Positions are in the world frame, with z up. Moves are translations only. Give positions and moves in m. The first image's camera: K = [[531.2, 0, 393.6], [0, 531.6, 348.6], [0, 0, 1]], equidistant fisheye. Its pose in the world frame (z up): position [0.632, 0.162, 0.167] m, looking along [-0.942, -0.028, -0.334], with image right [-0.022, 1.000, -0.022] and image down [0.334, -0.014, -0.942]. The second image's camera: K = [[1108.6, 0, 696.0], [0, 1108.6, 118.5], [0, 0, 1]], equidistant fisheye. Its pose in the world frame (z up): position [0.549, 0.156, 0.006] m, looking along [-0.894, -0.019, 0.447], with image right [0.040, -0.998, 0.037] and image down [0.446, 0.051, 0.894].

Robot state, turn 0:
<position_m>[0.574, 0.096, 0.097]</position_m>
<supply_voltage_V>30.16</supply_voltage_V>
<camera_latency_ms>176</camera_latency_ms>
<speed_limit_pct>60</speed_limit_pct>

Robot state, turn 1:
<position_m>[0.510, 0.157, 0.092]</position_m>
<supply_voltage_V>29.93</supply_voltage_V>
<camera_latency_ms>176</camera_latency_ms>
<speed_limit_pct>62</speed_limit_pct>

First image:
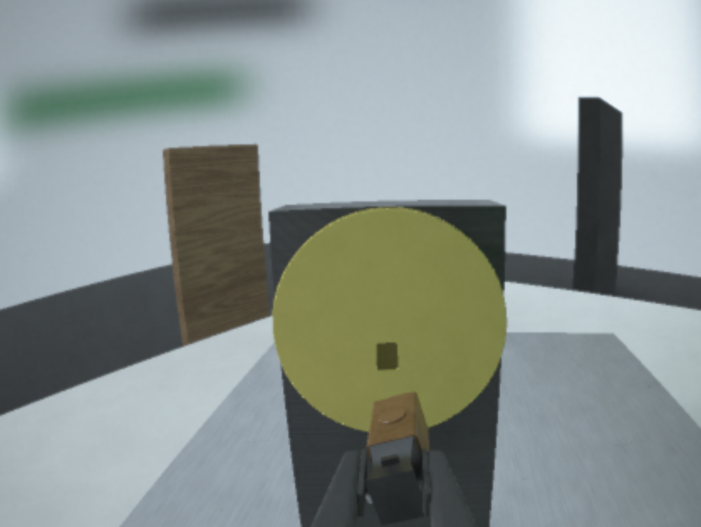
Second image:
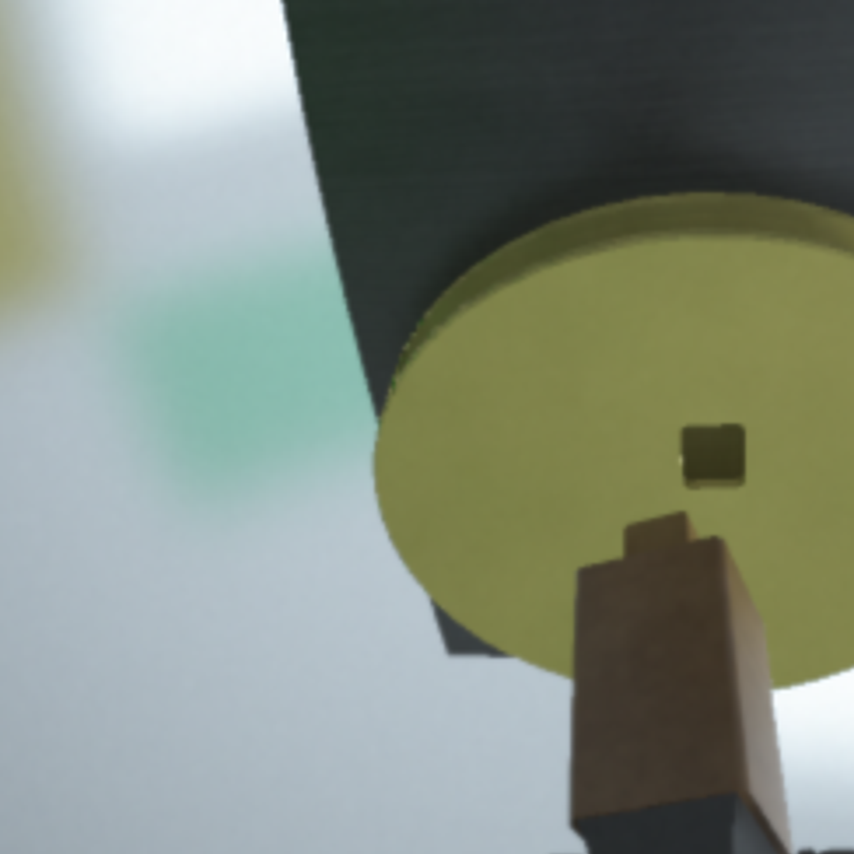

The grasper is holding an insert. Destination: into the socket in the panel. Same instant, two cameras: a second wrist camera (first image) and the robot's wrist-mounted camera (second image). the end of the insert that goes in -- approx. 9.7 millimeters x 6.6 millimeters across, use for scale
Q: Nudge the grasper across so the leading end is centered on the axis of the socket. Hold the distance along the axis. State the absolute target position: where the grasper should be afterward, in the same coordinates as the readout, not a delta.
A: [0.510, 0.152, 0.101]
